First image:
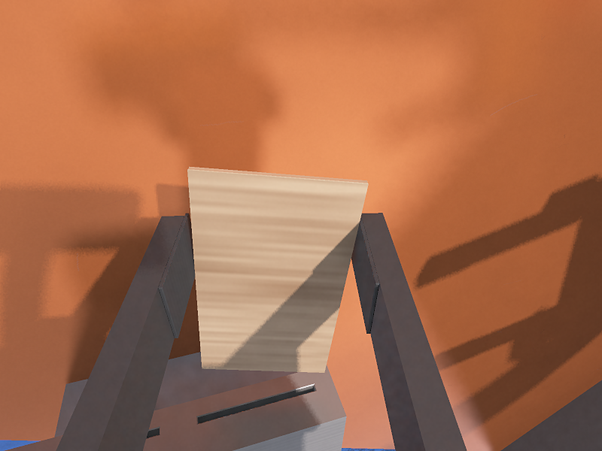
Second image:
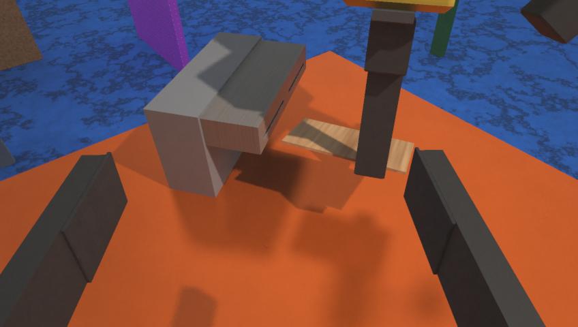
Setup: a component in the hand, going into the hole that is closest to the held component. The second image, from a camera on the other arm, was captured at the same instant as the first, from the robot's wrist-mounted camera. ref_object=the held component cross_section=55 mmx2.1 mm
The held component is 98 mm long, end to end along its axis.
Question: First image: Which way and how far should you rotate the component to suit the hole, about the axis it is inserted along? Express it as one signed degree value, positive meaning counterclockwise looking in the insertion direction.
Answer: +15°
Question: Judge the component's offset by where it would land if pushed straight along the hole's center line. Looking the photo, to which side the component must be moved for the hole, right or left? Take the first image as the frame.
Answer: Left
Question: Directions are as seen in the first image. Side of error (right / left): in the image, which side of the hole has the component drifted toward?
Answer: Right
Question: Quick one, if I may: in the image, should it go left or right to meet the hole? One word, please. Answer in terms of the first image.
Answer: left
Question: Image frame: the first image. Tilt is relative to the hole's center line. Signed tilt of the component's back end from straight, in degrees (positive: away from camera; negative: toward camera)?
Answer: +2°
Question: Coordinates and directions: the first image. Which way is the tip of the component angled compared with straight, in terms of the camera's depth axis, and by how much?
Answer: Toward the camera, 2°
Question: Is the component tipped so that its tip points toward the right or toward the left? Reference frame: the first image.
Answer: Its tip points toward the left.
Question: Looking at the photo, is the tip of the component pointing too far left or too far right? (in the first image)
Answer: It's pointing too far left.
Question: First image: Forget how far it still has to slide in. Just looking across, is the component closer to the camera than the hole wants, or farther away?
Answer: farther away
